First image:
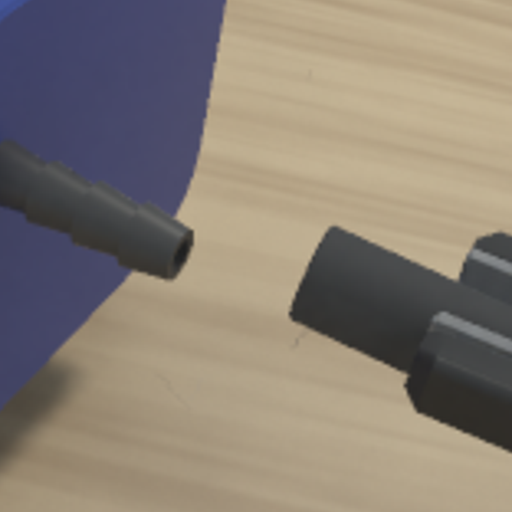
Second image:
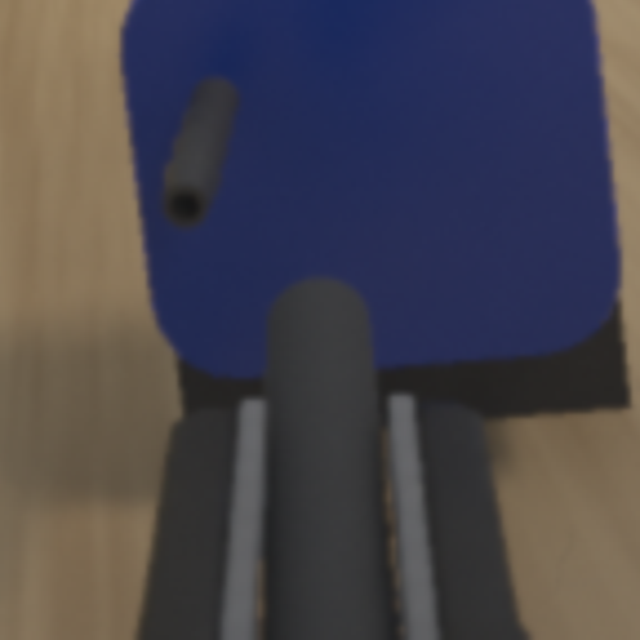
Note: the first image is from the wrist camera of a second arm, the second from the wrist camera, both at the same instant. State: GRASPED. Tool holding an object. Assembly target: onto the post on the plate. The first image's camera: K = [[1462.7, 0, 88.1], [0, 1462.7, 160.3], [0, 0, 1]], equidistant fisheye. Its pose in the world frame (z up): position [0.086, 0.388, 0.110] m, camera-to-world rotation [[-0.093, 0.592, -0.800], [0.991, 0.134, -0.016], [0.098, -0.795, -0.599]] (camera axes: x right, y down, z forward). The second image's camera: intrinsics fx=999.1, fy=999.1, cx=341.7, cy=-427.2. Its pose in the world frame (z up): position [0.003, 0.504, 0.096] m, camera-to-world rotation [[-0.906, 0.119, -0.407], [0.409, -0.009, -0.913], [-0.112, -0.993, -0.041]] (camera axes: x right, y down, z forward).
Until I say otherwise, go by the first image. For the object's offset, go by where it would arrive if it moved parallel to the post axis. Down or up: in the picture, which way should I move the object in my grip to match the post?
down

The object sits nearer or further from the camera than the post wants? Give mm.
Further, 16 mm.

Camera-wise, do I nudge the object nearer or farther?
nearer

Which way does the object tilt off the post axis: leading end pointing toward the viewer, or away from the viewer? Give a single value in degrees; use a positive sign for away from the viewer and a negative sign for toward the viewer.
-7

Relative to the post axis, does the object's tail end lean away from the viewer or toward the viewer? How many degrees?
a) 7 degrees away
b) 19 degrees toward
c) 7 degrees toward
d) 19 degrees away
a
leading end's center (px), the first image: (310, 271)
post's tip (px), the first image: (180, 255)
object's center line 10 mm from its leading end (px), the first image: (399, 312)
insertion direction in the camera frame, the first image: [-0.85, -0.38, 0.37]
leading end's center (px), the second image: (318, 322)
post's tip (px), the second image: (185, 206)
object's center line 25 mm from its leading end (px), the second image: (329, 599)
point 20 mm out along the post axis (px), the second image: (142, 355)
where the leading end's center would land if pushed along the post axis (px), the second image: (322, 262)
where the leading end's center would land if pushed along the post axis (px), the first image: (237, 238)
